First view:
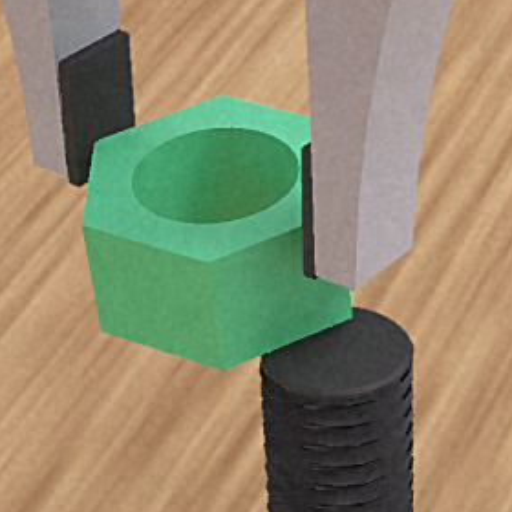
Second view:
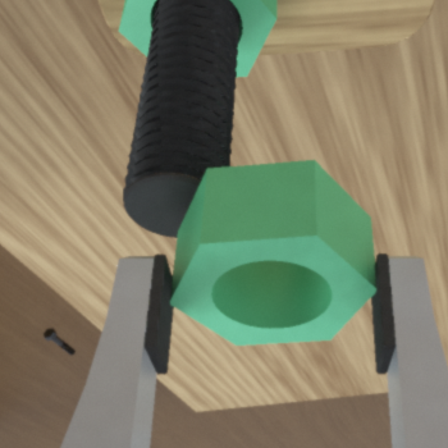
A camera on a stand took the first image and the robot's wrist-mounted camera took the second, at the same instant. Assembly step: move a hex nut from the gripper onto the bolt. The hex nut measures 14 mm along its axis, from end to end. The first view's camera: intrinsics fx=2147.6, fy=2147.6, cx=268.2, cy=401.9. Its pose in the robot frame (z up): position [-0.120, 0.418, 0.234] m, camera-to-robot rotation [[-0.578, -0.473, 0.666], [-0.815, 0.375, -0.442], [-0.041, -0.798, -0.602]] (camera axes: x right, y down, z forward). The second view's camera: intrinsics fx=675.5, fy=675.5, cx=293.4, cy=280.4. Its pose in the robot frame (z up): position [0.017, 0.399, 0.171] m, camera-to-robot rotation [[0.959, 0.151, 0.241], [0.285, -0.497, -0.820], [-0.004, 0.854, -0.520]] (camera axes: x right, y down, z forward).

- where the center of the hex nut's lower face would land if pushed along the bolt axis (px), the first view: [229, 292]
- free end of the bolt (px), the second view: [174, 210]
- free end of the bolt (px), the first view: [336, 346]
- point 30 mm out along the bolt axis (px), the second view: [152, 398]
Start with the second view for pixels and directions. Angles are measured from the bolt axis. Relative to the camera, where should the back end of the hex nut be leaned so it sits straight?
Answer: Away from the camera
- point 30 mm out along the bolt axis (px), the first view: [328, 81]
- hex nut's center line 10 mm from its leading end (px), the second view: [272, 276]
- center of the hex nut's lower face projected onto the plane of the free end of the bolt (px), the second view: [273, 216]
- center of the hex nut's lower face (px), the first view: [229, 282]
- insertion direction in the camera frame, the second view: [0.00, -0.85, 0.52]
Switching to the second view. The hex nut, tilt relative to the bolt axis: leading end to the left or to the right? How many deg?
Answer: 0°
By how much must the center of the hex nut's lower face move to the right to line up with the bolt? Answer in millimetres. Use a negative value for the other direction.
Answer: -15
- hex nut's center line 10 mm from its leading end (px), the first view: [219, 203]
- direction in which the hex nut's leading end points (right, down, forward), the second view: [0.00, -0.81, 0.58]
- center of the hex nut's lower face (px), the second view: [273, 223]
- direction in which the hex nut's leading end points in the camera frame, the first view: [0.09, 0.76, 0.64]
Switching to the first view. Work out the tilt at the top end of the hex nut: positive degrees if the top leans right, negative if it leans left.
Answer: -3°
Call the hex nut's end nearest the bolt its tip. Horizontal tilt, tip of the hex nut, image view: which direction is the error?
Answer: Right
